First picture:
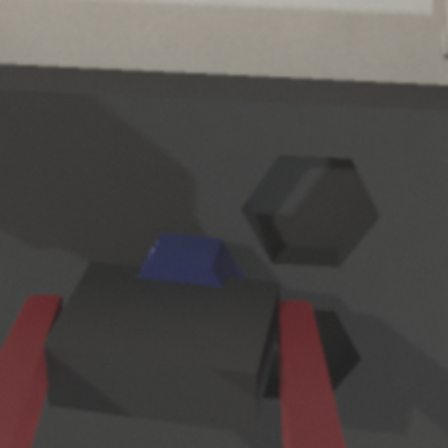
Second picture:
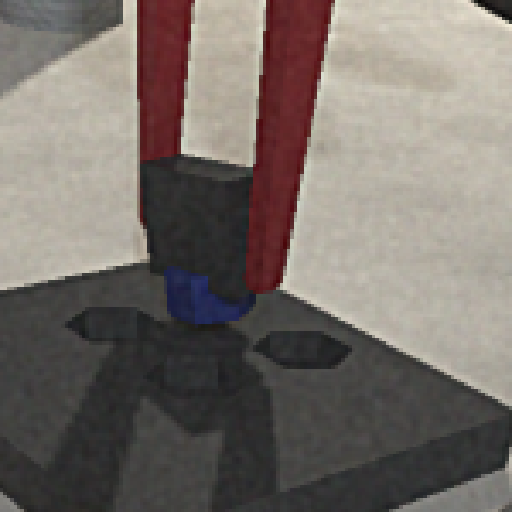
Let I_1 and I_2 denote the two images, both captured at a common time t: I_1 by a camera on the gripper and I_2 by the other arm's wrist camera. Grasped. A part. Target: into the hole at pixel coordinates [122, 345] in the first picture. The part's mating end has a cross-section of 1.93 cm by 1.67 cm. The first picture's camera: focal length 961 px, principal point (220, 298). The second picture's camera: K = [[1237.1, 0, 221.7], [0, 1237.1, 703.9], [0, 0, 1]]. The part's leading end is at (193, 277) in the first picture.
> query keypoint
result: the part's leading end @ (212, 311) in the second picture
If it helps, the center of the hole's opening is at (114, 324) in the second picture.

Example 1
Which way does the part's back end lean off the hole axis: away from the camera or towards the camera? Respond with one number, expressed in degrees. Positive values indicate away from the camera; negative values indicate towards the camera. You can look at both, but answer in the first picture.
5
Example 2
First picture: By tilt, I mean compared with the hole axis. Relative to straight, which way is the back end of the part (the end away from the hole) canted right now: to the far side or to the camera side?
Far side
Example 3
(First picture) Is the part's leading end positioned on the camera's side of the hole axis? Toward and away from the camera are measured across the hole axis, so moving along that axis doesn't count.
Yes
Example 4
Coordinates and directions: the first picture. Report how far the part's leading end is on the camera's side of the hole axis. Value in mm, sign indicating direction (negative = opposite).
19.1
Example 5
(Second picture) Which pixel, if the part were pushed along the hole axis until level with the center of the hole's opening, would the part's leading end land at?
(211, 329)
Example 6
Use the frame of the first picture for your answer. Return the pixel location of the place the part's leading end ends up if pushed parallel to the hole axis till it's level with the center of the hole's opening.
(195, 265)
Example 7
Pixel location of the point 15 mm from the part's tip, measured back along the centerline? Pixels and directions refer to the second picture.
(207, 240)
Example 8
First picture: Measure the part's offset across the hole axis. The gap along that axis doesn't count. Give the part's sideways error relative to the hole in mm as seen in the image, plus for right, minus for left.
+9.4 mm
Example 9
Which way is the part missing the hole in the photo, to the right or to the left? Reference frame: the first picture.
It's missing it to the right.
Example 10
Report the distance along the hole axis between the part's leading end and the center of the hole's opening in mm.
4.0 mm
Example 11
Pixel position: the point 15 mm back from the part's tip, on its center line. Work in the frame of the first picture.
(172, 330)
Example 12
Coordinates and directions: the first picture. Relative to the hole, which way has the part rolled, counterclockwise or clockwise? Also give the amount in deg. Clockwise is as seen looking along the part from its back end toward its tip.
1° counterclockwise
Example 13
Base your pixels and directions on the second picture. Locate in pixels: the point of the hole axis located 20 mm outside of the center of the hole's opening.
(114, 232)
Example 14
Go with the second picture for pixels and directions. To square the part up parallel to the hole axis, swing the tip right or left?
Left
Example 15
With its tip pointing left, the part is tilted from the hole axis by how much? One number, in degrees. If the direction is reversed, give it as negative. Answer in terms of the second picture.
-7
